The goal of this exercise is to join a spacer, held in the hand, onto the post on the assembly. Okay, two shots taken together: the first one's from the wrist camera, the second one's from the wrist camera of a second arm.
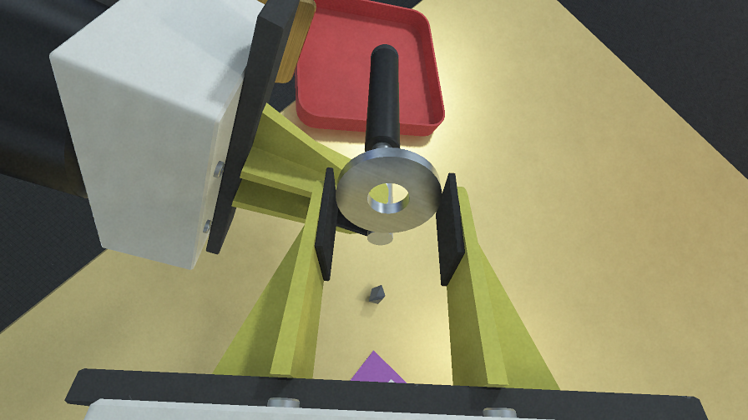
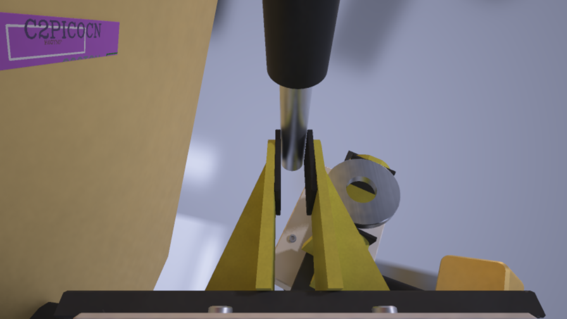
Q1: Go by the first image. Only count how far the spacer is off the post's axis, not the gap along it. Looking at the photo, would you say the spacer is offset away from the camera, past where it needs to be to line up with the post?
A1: No

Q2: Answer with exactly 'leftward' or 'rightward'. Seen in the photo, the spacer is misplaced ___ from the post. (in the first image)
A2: rightward

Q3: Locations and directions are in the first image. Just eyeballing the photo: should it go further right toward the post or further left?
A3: It should go further left.

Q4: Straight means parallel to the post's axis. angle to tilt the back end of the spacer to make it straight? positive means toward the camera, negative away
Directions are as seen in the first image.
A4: -6.8°

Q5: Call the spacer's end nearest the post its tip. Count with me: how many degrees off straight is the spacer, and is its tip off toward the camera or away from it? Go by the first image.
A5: 6.8 degrees, away from the camera.

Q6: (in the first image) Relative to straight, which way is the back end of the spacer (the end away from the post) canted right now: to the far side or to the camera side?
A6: Camera side
